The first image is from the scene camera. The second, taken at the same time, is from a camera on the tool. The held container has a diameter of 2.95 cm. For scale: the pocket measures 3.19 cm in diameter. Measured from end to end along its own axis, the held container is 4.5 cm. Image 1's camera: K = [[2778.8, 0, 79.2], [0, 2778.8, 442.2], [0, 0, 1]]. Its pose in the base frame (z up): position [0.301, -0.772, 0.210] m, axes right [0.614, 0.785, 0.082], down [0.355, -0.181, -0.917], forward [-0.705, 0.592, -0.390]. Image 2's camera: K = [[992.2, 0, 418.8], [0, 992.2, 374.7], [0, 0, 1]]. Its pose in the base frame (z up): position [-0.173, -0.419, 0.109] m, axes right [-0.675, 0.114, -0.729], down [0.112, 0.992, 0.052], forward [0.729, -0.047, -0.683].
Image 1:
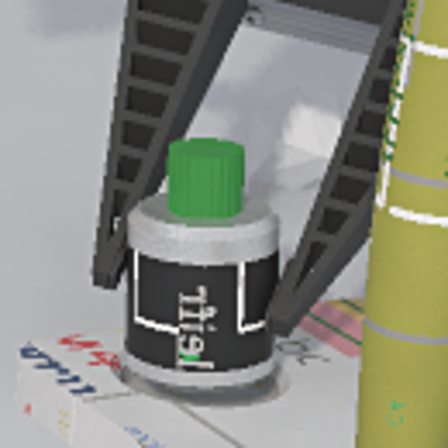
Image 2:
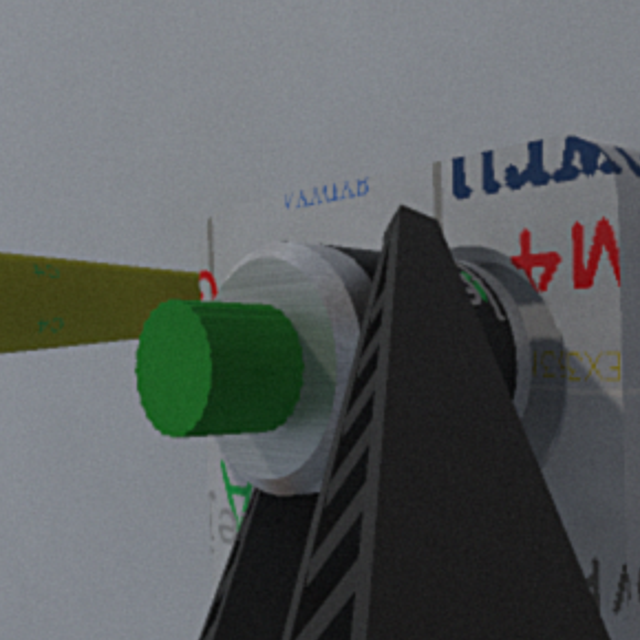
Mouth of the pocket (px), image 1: [200, 372]
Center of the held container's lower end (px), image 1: [199, 370]
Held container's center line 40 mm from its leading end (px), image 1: [205, 174]
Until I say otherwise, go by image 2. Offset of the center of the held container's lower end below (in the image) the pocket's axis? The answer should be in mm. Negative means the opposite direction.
-1.2
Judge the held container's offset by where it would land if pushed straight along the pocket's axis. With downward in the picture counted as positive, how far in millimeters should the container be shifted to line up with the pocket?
+1.2 mm
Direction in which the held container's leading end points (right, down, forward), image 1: [-0.02, 0.93, 0.37]
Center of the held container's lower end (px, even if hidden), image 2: [455, 367]
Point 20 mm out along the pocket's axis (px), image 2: [354, 383]
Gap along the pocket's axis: 1.0 mm
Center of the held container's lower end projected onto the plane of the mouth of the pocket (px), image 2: [460, 367]
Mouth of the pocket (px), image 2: [466, 375]
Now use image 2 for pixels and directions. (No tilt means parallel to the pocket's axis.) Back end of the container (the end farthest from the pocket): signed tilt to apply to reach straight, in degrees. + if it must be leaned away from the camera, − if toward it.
3°
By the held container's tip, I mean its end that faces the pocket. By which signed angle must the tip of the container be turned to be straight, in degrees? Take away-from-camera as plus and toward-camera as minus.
-3°
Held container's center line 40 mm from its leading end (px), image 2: [213, 368]
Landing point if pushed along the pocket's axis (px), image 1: [198, 375]
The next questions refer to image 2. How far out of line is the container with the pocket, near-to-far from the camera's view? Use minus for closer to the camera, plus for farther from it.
+1.0 mm
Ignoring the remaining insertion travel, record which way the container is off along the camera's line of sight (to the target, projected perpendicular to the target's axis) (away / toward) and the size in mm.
Away, 1.0 mm
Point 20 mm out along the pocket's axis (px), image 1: [210, 277]
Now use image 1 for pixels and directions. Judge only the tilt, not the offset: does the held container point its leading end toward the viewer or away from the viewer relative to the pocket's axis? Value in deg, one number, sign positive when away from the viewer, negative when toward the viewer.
-1
